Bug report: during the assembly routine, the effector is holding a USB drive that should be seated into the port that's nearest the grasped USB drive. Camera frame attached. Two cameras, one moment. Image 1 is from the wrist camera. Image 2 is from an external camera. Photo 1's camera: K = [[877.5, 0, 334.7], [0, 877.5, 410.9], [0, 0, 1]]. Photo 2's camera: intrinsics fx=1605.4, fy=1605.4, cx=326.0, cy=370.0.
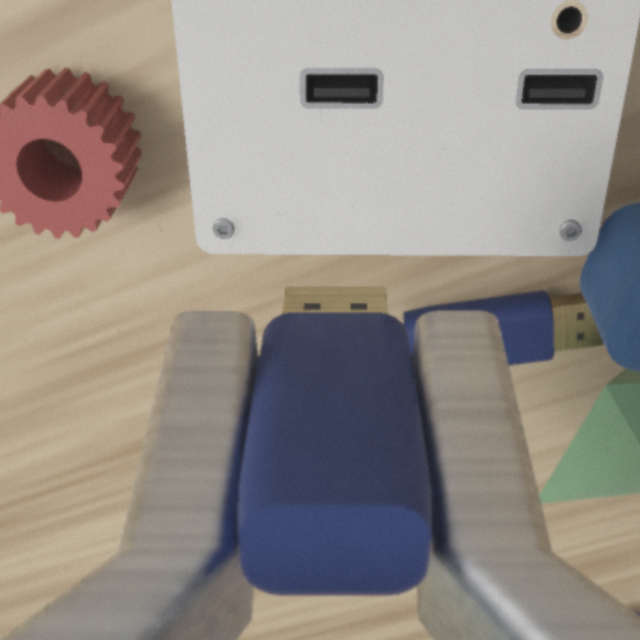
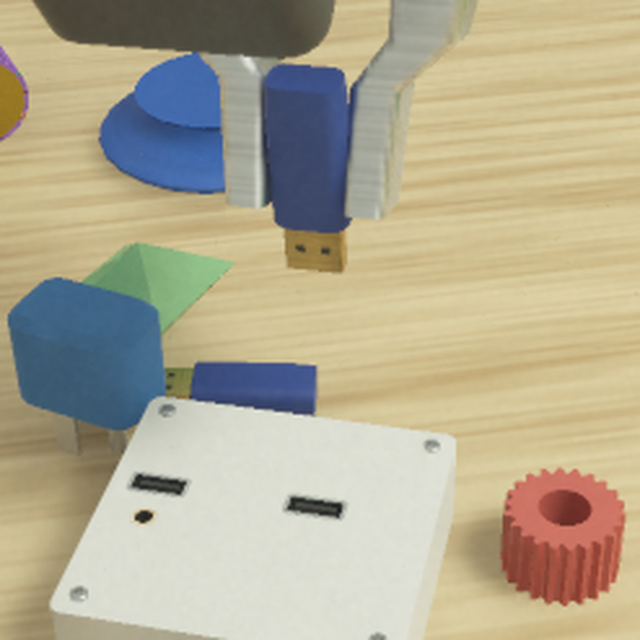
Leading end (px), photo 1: [335, 303]
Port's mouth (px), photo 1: [341, 88]
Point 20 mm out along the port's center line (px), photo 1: [340, 127]
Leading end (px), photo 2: [317, 265]
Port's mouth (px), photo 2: [315, 507]
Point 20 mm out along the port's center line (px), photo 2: [313, 439]
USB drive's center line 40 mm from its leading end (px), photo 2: [306, 99]
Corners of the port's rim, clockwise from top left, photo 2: [291, 496], [344, 503], [339, 518], [286, 510]
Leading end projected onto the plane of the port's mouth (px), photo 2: [323, 486]
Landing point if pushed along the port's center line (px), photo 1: [340, 130]
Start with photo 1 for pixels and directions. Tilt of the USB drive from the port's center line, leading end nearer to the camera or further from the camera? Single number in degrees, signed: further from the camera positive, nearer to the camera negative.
4
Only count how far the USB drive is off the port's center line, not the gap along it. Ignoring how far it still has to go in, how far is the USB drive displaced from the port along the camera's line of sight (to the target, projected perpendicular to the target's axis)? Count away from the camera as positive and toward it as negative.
+7.3 mm
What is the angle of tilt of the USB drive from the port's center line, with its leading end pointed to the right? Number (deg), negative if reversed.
-1
